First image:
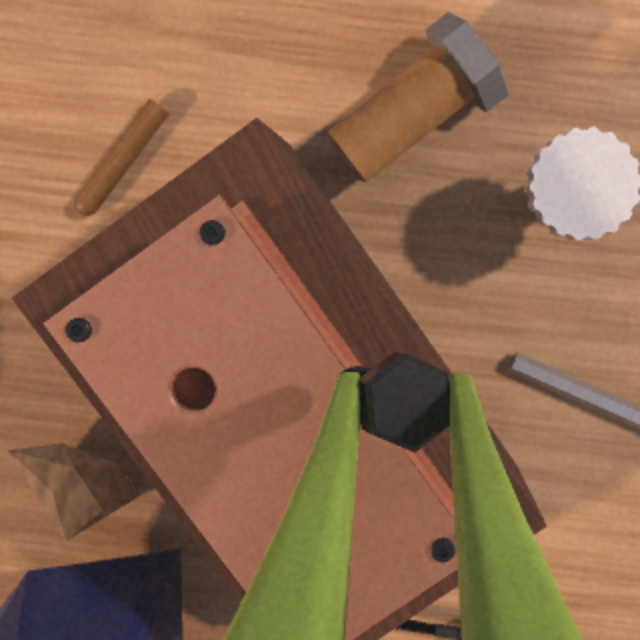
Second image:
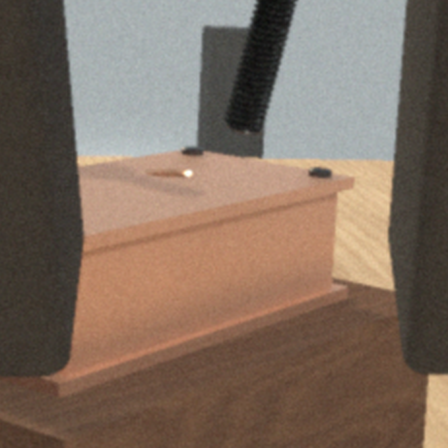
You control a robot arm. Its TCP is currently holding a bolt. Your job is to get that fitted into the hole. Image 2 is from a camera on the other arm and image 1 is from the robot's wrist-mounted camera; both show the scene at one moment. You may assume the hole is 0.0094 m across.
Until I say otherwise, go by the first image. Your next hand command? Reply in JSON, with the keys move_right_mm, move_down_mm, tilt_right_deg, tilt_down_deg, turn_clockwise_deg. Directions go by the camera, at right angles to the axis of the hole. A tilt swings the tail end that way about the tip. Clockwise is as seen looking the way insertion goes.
{"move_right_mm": -35.3, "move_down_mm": 3.6, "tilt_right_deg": -14, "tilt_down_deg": 7, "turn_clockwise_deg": 0}
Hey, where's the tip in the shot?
(355, 386)
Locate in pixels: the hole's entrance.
(192, 390)
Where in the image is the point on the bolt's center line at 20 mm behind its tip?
(377, 393)
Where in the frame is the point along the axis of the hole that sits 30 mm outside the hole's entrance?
(148, 421)
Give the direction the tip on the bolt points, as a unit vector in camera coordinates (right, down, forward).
[-0.24, 0.01, 0.97]
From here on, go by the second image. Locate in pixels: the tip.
(242, 127)
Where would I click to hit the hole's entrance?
(168, 172)
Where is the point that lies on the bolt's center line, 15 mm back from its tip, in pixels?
(262, 54)
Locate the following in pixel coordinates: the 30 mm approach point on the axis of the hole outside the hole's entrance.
(174, 33)
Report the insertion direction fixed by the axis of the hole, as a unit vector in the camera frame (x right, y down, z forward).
[-0.05, 0.99, 0.11]
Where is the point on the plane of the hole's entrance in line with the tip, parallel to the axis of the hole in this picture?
(238, 206)
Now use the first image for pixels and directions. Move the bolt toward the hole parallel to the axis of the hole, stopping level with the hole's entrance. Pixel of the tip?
(359, 373)
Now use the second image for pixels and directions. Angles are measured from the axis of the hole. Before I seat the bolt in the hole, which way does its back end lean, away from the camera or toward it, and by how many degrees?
Toward the camera, by 11 degrees.
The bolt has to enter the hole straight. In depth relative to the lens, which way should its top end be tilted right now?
Away from the lens
